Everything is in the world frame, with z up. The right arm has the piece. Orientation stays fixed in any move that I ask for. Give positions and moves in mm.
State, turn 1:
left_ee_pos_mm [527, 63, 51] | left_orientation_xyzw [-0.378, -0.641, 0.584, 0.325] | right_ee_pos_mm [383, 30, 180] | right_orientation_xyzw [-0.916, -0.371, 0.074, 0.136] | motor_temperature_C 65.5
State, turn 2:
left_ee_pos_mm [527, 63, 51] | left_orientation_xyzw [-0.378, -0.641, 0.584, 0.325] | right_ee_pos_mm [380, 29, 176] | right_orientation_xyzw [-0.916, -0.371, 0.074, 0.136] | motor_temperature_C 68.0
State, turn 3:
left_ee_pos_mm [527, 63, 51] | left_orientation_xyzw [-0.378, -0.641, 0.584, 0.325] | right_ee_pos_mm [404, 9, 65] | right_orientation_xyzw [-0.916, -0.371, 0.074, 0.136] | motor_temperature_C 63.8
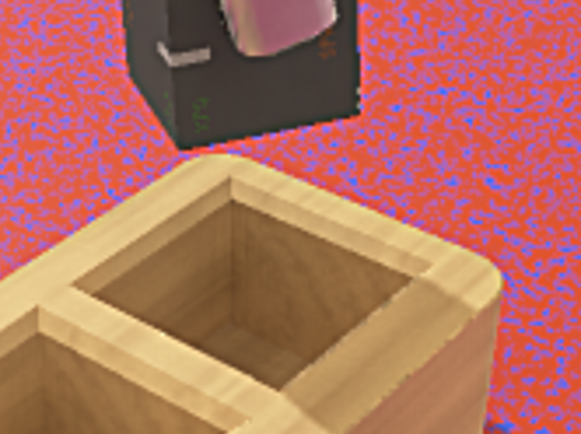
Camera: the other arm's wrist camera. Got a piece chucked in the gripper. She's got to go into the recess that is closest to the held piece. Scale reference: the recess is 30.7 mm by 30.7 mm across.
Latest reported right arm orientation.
[-0.916, -0.371, 0.074, 0.136]
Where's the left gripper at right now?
[527, 63, 51]
